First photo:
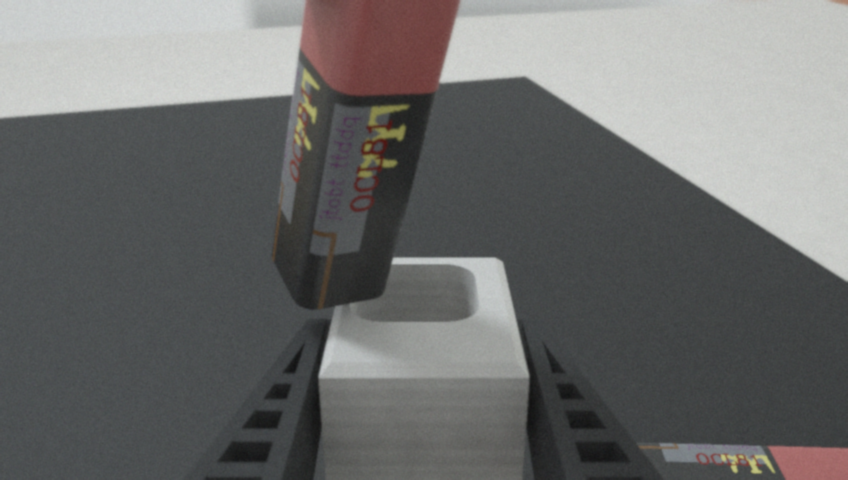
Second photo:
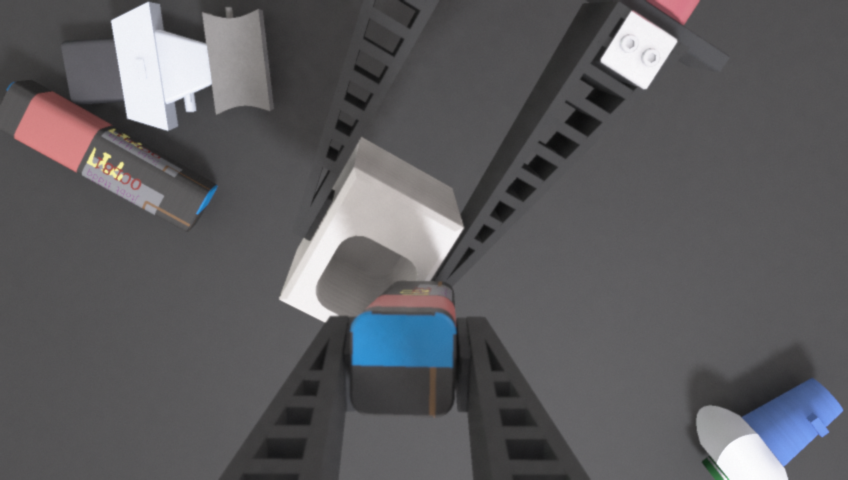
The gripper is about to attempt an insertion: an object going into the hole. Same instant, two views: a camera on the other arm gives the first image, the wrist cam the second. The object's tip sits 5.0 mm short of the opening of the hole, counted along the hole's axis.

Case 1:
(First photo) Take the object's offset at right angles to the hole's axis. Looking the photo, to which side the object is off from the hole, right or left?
Left
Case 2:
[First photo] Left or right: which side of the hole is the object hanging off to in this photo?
left
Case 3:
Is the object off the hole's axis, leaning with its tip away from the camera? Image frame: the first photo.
Yes
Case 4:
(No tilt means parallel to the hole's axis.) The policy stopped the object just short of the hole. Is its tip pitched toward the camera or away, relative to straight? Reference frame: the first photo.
Its tip is pitched away from the camera.
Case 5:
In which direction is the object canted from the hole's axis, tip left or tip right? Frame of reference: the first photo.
Left
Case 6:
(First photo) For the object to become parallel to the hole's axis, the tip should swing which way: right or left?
Right
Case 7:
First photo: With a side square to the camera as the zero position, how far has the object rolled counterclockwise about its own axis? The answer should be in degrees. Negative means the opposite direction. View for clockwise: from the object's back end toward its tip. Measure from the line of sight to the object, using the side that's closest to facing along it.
+29.2
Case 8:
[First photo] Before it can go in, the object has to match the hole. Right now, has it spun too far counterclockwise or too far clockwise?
counterclockwise
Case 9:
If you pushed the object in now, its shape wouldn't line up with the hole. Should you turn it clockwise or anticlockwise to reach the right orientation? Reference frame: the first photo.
Turn it clockwise.
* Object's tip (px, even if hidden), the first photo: [327, 273]
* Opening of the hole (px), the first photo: [415, 290]
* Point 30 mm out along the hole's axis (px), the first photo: [414, 167]
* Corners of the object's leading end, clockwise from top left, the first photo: [269, 251], [351, 239], [387, 296], [301, 312]
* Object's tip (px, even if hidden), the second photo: [420, 314]
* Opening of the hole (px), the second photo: [366, 284]
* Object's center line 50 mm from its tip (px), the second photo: [412, 336]
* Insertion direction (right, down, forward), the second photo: [-0.04, -0.33, 0.94]
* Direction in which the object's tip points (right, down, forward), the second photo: [0.04, -0.02, 1.00]
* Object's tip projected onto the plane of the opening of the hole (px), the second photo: [420, 307]
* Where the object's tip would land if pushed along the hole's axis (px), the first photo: [329, 293]
